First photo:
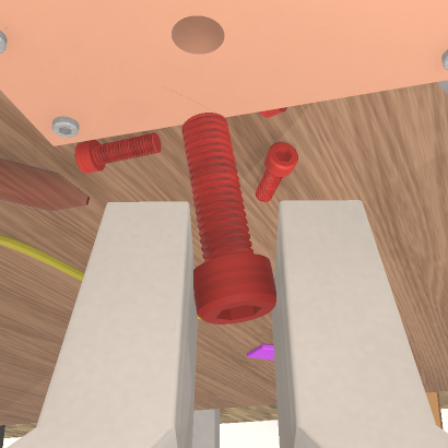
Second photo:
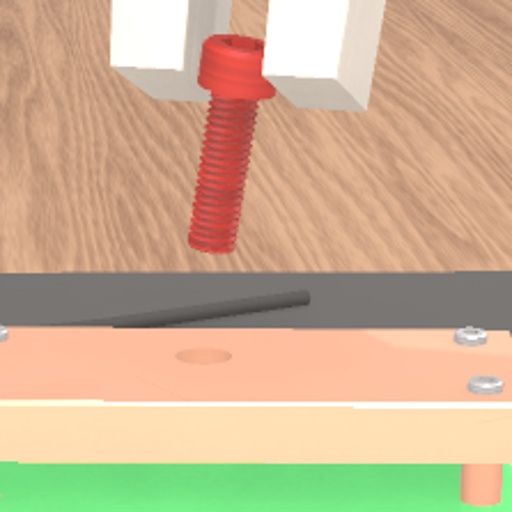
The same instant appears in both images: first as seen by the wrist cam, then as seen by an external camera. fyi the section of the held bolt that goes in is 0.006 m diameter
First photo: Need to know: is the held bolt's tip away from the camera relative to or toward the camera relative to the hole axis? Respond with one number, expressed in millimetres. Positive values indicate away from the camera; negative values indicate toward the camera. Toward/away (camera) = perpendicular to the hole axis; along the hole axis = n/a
0.2
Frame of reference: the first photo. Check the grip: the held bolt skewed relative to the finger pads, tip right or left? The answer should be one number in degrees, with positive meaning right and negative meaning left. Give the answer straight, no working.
-9
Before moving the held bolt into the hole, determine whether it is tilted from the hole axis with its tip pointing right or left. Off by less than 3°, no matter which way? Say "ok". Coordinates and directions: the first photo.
Left
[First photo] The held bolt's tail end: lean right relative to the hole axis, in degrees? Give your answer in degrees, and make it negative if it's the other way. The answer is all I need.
10
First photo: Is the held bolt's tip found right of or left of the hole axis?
Right
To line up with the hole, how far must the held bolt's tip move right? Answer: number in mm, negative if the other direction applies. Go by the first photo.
-1.0
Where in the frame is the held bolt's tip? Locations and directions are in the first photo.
(204, 125)
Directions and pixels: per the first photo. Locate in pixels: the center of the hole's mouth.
(198, 35)
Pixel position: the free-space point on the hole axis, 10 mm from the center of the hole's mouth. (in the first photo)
(196, 98)
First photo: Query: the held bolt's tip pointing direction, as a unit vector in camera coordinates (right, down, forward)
[-0.17, -0.93, 0.32]
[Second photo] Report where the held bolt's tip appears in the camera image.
(210, 246)
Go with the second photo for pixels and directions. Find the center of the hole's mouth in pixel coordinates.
(203, 356)
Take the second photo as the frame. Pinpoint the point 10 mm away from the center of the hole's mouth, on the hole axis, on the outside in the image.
(203, 276)
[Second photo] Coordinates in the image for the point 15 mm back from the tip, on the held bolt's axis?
(230, 125)
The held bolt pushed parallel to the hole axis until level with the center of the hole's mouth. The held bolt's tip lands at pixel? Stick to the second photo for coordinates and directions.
(211, 357)
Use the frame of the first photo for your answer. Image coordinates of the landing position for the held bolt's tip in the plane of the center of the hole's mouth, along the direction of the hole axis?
(205, 36)
